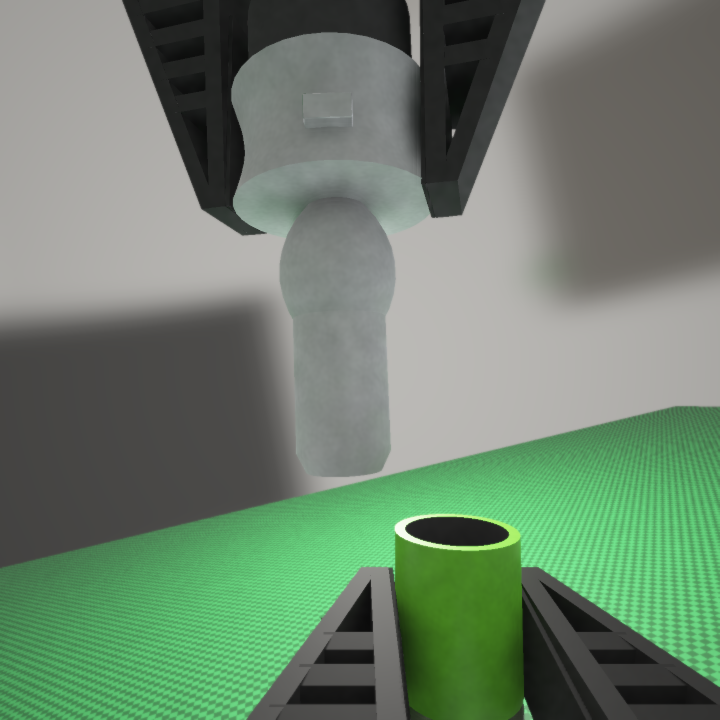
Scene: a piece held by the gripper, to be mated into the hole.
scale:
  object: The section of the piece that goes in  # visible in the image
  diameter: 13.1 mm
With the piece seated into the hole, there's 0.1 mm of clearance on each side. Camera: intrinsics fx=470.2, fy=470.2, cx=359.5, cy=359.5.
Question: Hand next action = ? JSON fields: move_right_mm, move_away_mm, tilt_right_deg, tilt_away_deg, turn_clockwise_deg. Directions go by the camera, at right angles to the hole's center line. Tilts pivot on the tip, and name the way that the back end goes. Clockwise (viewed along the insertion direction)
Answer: {"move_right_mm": 14.9, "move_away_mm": -1.7, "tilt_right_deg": 2, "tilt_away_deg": 0, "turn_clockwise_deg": 0}
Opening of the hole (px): (455, 529)
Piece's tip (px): (344, 470)
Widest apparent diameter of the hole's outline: 104 px
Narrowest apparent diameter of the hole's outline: 29 px
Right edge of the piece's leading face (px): (382, 469)
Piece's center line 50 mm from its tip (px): (332, 124)
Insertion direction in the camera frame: [0.00, 1.00, -0.07]
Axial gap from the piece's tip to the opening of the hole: 7.2 mm
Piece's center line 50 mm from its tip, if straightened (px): (345, 122)
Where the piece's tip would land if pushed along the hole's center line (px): (344, 523)
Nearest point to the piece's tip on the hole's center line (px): (455, 474)
